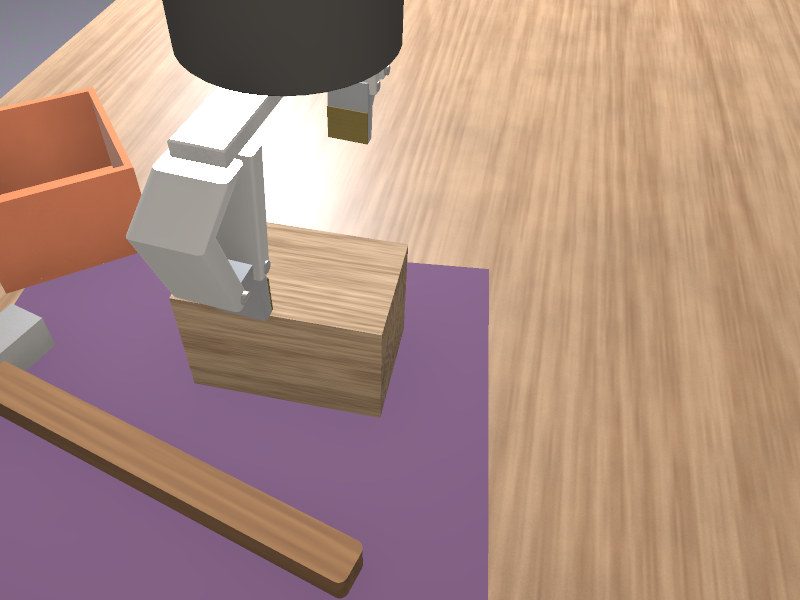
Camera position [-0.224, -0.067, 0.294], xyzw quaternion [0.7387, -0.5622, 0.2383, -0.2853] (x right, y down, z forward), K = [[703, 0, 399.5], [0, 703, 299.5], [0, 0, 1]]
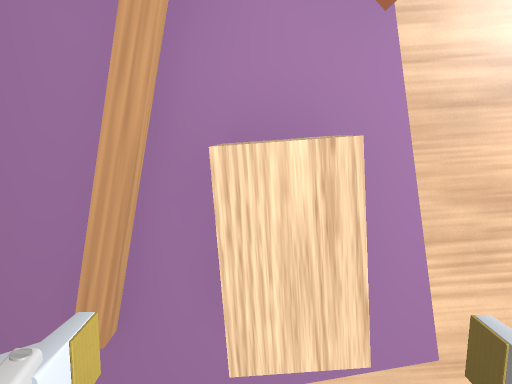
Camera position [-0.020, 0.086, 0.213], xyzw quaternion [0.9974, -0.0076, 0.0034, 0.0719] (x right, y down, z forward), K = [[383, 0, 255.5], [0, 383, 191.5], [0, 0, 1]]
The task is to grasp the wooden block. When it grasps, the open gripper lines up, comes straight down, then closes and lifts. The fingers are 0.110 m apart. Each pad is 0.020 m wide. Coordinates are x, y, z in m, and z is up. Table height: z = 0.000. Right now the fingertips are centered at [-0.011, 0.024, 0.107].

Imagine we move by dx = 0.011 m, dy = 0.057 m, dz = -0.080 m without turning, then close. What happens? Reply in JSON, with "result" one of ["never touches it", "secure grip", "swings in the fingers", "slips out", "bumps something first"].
{"result": "secure grip"}
